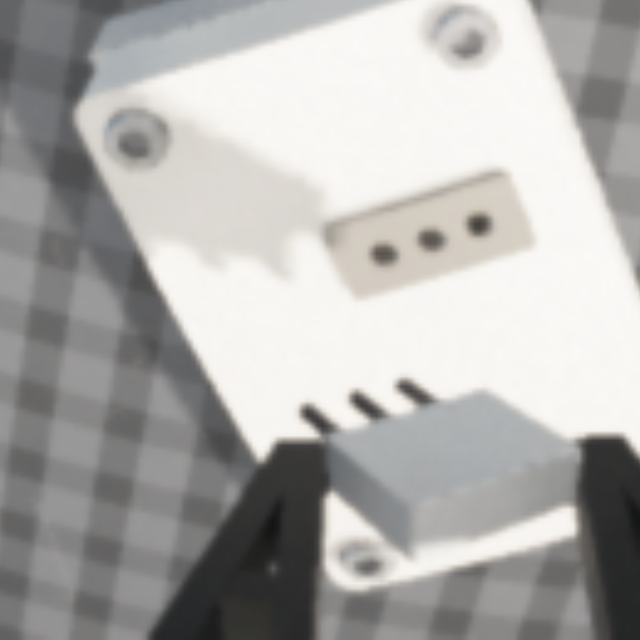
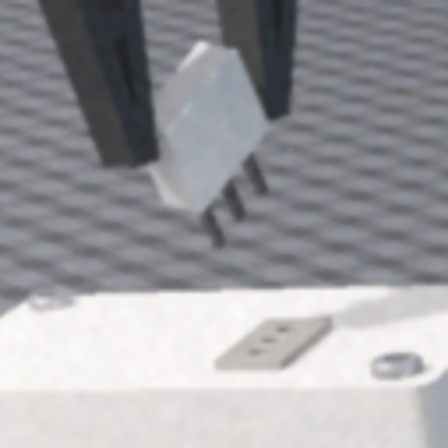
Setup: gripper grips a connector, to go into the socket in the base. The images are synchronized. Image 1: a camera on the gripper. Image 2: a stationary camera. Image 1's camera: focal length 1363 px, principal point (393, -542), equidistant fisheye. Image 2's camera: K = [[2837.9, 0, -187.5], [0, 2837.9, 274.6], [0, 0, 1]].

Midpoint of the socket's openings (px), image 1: (430, 241)
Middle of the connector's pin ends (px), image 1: (355, 397)
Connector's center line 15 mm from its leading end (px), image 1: (438, 461)
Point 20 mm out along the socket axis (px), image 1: (435, 357)
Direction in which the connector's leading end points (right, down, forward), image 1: [-0.49, 0.19, 0.85]
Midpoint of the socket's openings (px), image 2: (273, 338)
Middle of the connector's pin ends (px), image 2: (240, 217)
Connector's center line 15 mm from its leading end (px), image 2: (205, 138)
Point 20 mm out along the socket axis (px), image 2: (253, 191)
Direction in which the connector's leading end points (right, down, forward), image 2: [0.40, 0.67, 0.62]
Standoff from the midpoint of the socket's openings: 14 mm
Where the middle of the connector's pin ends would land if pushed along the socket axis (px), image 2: (254, 317)
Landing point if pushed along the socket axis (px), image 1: (358, 316)
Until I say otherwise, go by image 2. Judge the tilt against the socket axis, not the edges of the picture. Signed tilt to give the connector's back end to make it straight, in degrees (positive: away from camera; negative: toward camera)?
+30°
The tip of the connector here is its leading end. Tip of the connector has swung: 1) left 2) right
2
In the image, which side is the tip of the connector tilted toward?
Right
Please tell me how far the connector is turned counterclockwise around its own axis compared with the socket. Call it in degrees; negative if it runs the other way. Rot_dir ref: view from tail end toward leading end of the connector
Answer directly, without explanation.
-21
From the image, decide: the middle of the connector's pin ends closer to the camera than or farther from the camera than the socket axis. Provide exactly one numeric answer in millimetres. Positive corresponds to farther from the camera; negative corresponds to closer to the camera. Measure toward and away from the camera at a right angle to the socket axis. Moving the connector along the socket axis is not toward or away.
12
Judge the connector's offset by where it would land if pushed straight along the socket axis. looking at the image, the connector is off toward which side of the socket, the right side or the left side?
the left side
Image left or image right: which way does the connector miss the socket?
Image left
